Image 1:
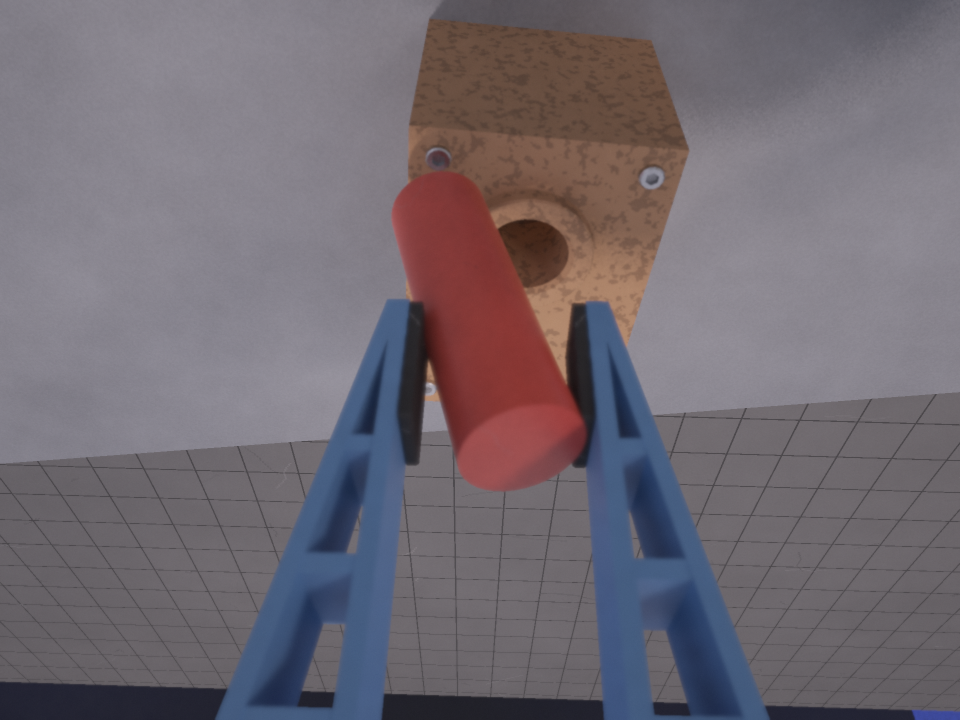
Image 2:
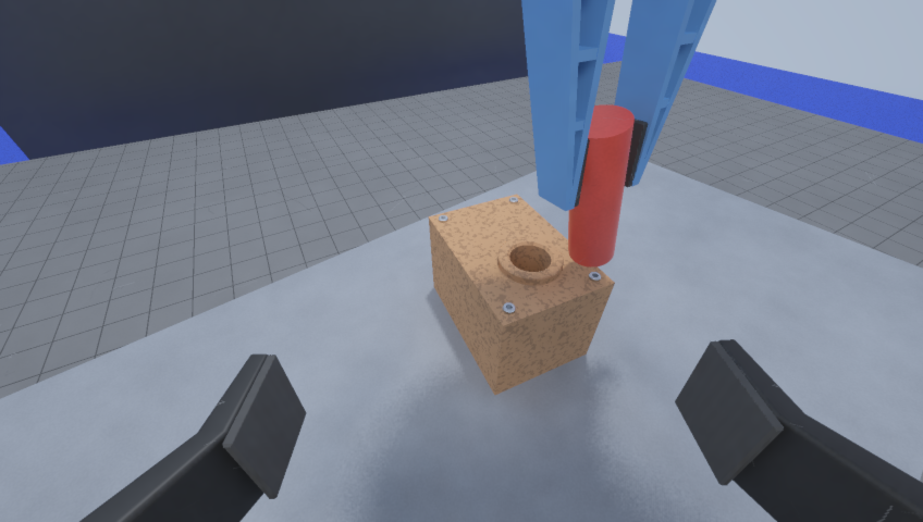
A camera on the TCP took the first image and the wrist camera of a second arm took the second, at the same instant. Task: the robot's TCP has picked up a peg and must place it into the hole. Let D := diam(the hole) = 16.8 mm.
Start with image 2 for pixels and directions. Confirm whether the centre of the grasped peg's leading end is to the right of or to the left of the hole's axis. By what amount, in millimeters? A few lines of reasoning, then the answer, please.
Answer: Tip at (590, 250), hole at (530, 256)
Gap along the axis ≈ 7.3 mm
Pushed straight in, it lands at (586, 264)
Its miss has a component of 56.4 px right
Scale that way ≈ 2.59 px/mm
Offset = 56.4 / 2.59 = 21.8 mm
Final answer: 21.8 mm right
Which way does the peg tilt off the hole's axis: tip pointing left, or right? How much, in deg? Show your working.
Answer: Tip at (590, 250)
50 mm back along its center line: (599, 132)
If it were straight, that would be at (632, 117)
The difference has a component of 30.1 px left
At about 3.75 px/mm, that's 30.1 / 3.75 = 8.0 mm
Its tail end leans asin(8.0 / 50) = 9° that way, so its tip points right
Final answer: 9° right
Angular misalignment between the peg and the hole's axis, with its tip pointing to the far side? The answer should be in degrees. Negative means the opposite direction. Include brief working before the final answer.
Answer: If it were straight, the peg would be seen about 53° from end-on
It's seen about 41° from end-on
Its tail end leans 53 - 41 = 12° to the near side, so its tip points to the far side
Final answer: 12
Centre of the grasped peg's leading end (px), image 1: (438, 213)
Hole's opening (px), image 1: (526, 258)
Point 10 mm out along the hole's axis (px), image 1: (527, 291)
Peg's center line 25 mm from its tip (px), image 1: (470, 304)
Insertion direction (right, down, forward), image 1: [0.02, -0.71, 0.70]
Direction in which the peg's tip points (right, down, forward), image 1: [-0.23, -0.69, 0.69]
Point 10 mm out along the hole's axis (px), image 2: (533, 236)
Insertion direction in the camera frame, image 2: [0.00, 0.75, 0.67]
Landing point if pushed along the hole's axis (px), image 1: (441, 190)
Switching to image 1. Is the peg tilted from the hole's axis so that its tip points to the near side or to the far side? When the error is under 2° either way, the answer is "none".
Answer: none
